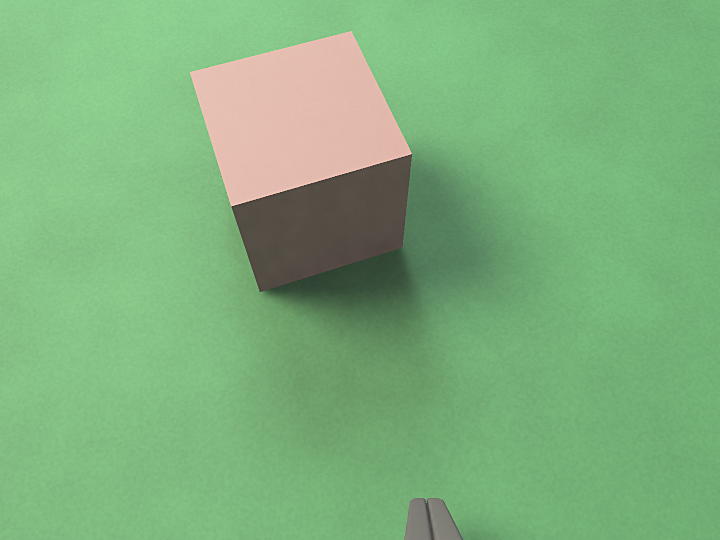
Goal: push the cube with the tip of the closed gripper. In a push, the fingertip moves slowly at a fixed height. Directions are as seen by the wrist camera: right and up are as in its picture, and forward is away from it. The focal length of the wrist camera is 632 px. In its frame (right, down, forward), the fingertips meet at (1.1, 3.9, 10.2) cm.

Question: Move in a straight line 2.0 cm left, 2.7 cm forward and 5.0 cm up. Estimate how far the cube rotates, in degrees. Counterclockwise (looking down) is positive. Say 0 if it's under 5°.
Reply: 0

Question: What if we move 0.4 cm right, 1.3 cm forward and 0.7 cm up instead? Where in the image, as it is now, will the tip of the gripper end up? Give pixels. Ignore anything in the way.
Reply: (440, 443)
